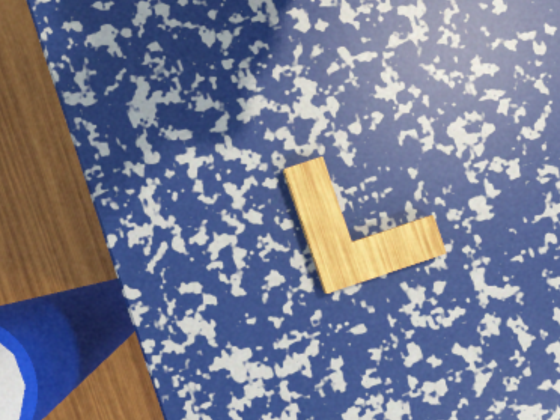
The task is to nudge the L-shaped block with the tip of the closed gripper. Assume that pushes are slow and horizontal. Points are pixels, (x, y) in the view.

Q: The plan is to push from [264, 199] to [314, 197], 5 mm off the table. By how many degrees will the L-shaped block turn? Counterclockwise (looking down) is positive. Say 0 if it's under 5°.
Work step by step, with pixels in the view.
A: In the view, it goes mostly right.
The center of mass is at [352, 234].
The push's line passes above the center of mass.
Pushing right, above the center of mass, turns it clockwise.
Answer: -17
